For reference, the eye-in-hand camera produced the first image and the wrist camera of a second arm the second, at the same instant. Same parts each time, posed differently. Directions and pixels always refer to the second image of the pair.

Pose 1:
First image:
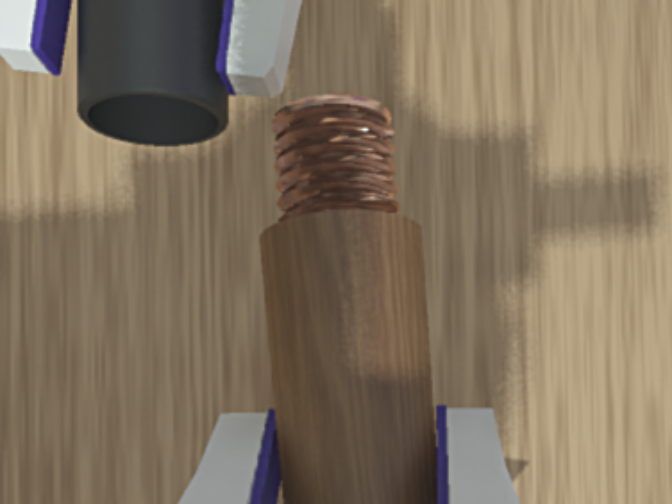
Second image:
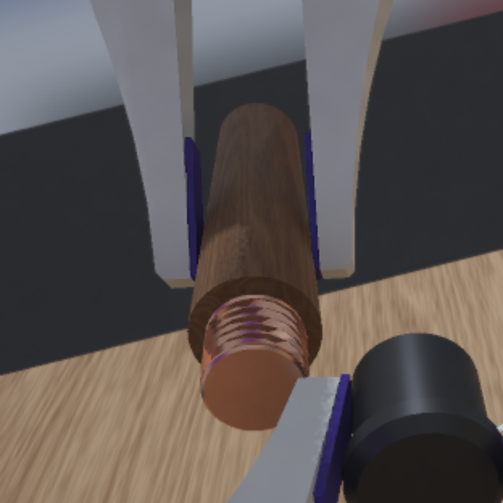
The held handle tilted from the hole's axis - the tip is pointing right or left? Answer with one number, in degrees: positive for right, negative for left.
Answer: 3

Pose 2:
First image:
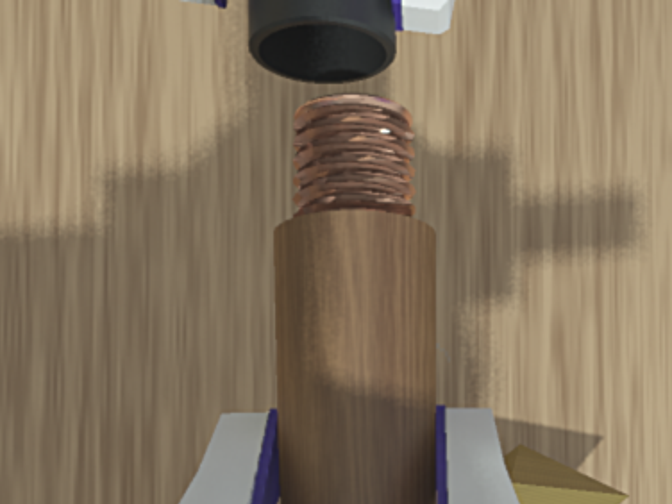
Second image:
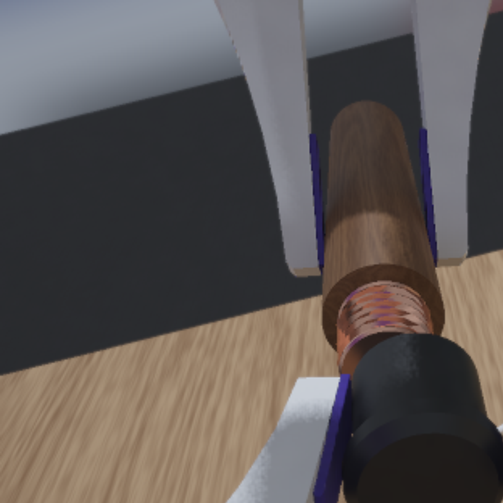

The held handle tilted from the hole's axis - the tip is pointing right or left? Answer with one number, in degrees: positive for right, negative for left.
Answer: 0

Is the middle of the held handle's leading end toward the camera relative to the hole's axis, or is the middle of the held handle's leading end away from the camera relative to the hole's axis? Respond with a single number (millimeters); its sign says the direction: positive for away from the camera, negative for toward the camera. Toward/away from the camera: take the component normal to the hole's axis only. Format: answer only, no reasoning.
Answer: 2

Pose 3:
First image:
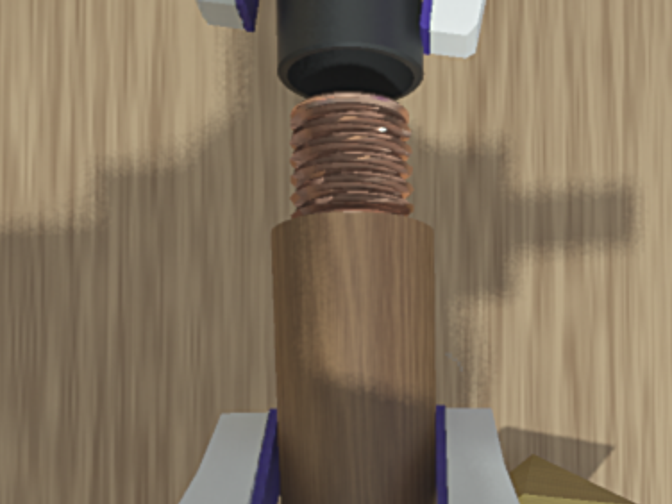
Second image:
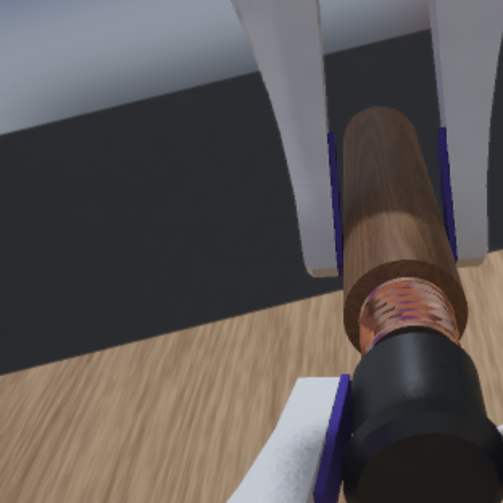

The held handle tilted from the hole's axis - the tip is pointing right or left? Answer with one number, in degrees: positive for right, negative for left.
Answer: 1

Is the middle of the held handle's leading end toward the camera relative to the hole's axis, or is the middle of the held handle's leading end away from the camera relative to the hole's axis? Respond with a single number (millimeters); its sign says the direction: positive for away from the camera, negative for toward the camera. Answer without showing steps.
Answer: 0
